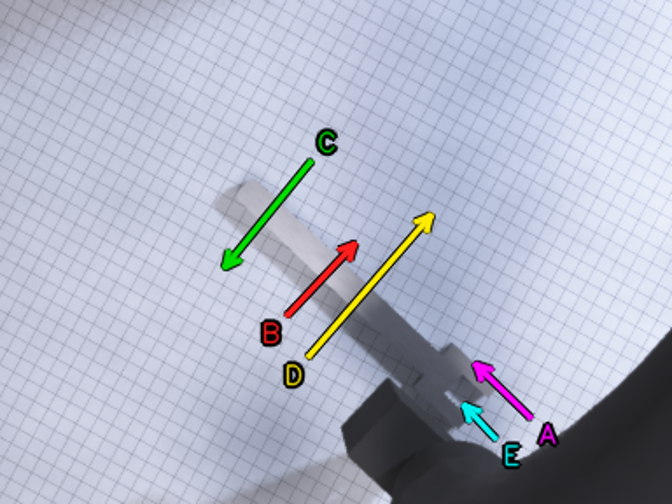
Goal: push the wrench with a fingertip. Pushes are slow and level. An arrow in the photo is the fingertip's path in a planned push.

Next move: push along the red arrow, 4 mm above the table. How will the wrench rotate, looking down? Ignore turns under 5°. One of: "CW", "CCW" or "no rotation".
CW
